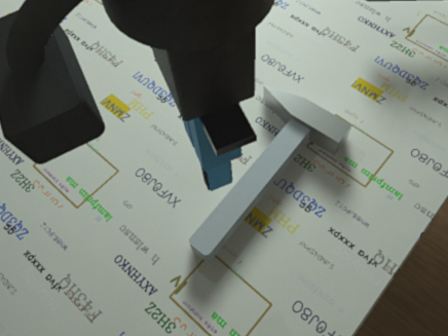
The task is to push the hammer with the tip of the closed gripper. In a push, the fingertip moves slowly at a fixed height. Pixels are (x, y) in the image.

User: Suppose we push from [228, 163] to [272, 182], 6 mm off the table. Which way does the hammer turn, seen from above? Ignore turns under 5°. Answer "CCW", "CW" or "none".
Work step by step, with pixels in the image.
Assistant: In the image, it goes mostly right.
The center of mass is at [304, 126].
The push's line passes below the center of mass.
Pushing right, below the center of mass, turns it counterclockwise.
Answer: CCW
